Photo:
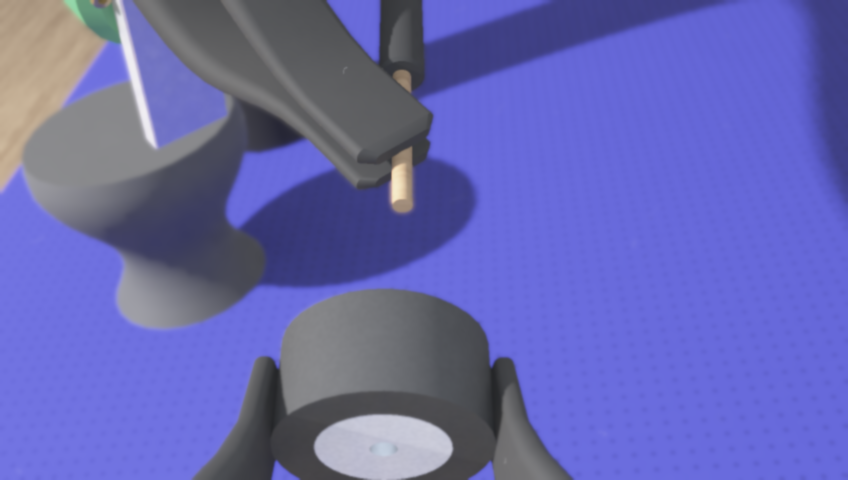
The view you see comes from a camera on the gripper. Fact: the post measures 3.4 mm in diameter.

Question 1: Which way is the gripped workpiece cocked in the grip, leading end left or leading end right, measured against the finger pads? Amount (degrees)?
1° right
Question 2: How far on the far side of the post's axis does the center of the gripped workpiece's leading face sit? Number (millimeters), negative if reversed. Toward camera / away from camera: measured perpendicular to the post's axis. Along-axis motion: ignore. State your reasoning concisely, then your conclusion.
Leading end at (385, 347), post at (402, 205)
Gap along the axis ≈ 21.4 mm
Pushed straight on, it lands at (386, 242)
Its miss has a component of 37.1 px farther from the camera
Scale that way ≈ 3.86 px/mm
Offset = 37.1 / 3.86 = 9.6 mm
=> 9.6
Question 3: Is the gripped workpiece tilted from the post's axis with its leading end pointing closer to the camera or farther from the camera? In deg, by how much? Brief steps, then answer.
Leading end at (385, 347)
10 mm back along its center line: (384, 403)
If it were straight, that would be at (385, 404)
The difference has a component of 0.6 px closer to the camera
At about 3.29 px/mm, that's 0.6 / 3.29 = 0.2 mm
Its back end leans asin(0.2 / 10) = 1° that way, so its leading end points farther from the camera
=> 1° farther
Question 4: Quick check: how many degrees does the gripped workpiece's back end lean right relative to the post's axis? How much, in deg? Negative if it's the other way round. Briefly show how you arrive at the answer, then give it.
Leading end at (385, 347)
10 mm back along its center line: (384, 403)
If it were straight, that would be at (385, 404)
The difference has a component of 0.7 px left
At about 6.66 px/mm, that's 0.7 / 6.66 = 0.1 mm
Its back end leans asin(0.1 / 10) = 1° that way, so its leading end points right
=> -1
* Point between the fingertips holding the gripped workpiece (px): (384, 397)
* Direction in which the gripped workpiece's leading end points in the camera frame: [-0.01, -0.76, 0.65]
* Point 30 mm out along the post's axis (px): (403, 362)
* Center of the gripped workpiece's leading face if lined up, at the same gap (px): (402, 312)
